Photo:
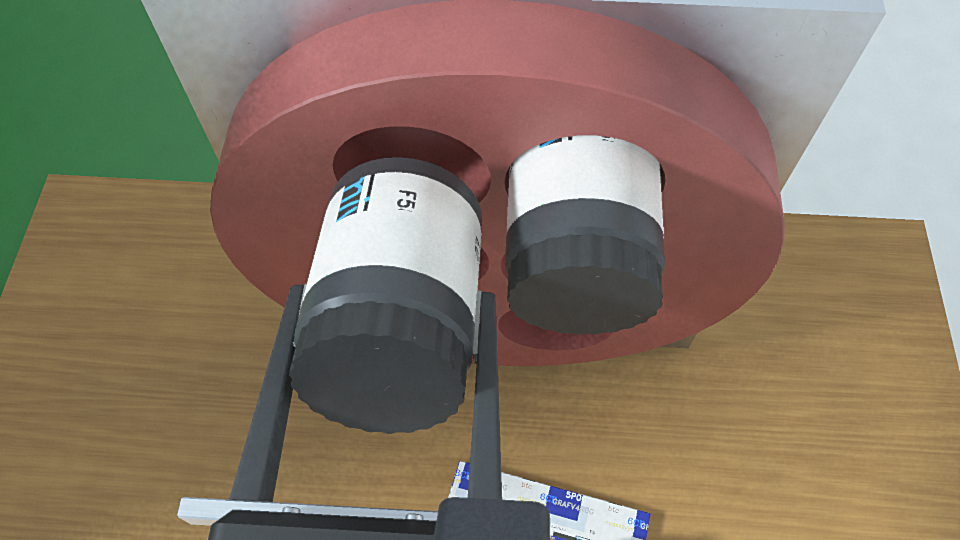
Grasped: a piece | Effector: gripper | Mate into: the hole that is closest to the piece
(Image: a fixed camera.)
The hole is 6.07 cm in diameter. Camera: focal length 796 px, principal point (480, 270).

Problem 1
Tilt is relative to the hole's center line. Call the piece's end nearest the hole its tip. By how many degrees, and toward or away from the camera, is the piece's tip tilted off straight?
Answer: 14 degrees, away from the camera.

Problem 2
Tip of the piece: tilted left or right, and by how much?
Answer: Right by 2°
